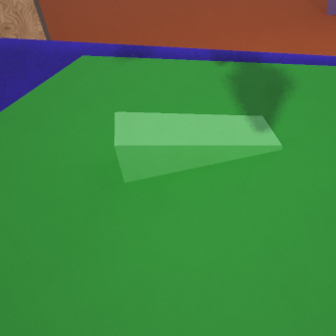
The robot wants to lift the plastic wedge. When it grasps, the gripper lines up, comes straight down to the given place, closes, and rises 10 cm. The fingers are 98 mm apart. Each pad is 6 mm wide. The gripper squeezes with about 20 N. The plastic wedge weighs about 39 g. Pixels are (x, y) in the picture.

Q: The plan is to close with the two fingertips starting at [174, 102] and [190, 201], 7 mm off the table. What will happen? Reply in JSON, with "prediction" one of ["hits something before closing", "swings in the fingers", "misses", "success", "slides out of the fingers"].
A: {"prediction": "success"}
